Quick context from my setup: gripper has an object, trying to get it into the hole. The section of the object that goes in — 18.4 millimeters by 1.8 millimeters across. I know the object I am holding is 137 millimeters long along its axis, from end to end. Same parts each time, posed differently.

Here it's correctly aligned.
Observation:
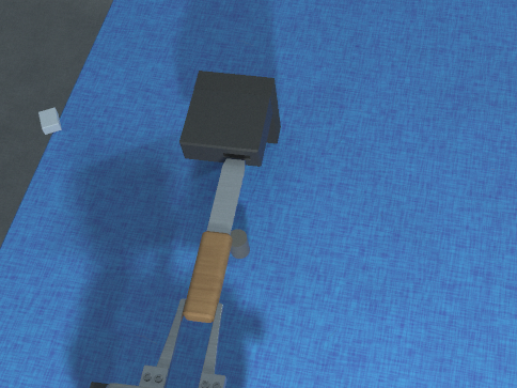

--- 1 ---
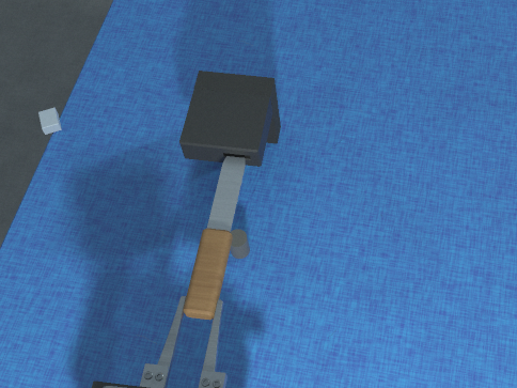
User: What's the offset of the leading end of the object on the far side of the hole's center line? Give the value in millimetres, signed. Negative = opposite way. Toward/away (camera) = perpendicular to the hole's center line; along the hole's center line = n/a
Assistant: -0.6
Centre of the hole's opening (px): (236, 156)

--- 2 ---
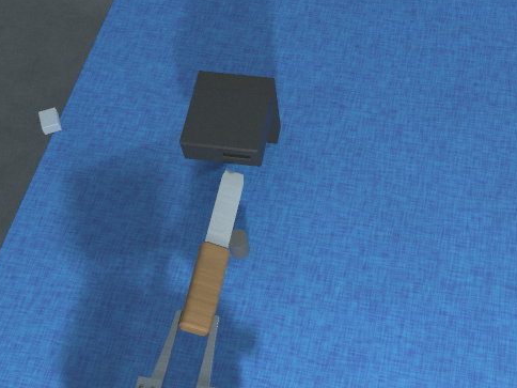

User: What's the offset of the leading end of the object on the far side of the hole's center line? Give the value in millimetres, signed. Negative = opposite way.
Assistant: 5.6
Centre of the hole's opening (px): (236, 156)

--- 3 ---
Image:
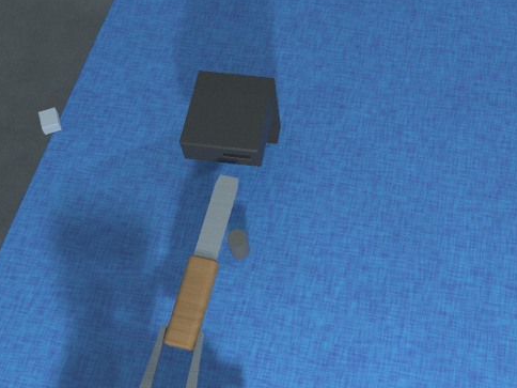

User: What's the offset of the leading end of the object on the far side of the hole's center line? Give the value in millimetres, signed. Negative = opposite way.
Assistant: -5.2
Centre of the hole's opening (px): (236, 156)

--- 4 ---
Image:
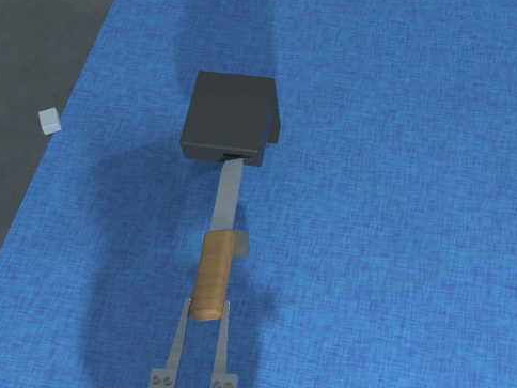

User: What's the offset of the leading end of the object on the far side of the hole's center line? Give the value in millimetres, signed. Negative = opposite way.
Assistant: -5.2
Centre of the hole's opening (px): (236, 156)
